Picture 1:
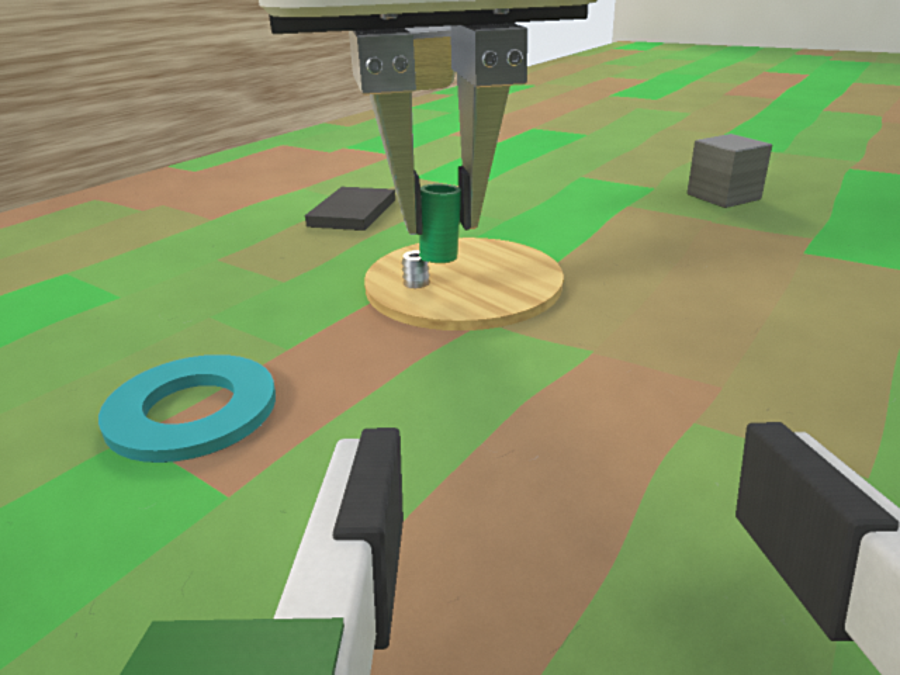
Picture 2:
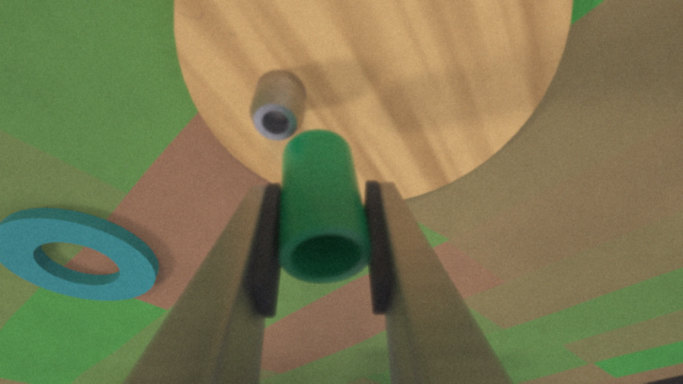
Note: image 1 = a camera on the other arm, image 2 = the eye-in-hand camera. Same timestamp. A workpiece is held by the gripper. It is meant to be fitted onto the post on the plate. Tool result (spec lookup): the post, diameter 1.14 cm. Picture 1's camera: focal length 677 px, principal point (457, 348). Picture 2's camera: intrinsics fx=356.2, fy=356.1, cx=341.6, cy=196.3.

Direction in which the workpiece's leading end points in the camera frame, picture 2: [-0.10, -0.69, 0.72]
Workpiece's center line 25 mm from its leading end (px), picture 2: (325, 248)
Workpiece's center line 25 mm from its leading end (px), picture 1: (440, 193)
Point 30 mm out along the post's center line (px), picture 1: (410, 181)
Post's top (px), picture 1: (414, 255)

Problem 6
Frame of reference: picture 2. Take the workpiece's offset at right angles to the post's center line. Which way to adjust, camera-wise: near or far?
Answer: Near.

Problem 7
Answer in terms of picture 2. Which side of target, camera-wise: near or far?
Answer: Far.
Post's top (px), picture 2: (275, 123)

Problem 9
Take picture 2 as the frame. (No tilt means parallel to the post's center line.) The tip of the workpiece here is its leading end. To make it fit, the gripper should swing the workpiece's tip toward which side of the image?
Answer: Right

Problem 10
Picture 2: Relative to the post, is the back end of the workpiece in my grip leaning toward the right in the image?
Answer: Yes
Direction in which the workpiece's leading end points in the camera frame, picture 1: [-0.05, 0.88, 0.47]
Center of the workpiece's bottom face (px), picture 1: (438, 256)
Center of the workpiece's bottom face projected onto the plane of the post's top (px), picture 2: (317, 153)
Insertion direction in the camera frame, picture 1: [0.03, 0.86, 0.51]
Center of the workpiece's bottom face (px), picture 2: (317, 158)
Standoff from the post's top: 2 mm
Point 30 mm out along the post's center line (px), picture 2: (253, 239)

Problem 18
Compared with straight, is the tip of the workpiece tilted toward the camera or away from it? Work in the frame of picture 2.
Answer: The tip is tilted 3° away from the camera.

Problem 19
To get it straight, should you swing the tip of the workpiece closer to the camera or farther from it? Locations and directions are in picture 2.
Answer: closer
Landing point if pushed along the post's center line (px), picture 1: (438, 260)

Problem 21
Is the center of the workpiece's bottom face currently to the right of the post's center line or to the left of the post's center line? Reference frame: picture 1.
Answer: Right

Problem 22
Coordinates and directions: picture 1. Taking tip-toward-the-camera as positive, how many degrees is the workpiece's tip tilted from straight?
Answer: 2 degrees

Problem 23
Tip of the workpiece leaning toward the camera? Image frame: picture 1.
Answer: Yes
